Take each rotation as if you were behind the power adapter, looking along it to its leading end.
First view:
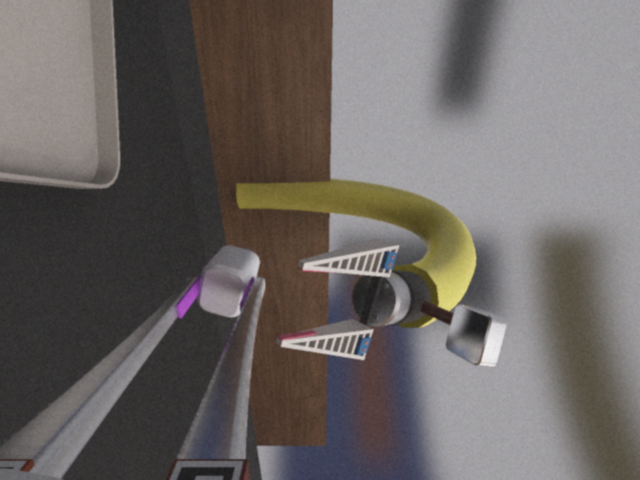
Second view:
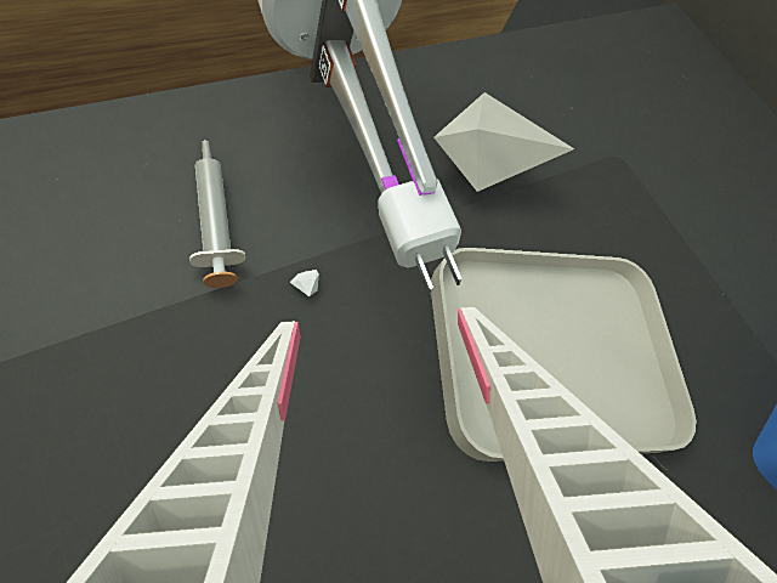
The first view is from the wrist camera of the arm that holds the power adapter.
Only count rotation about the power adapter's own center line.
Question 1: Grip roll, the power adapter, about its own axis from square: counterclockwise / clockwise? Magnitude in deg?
clockwise, 16 deg
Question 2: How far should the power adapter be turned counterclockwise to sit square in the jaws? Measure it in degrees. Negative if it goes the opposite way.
16
